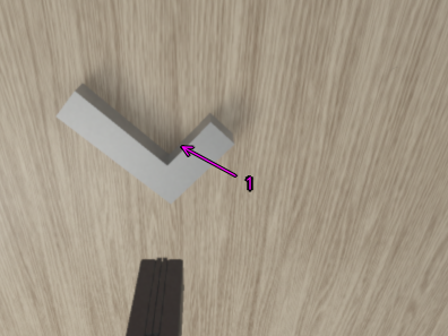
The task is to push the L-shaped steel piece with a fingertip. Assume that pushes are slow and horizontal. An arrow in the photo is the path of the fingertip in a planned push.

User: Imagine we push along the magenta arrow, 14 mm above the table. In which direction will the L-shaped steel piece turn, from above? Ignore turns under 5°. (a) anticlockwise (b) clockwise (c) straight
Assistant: a
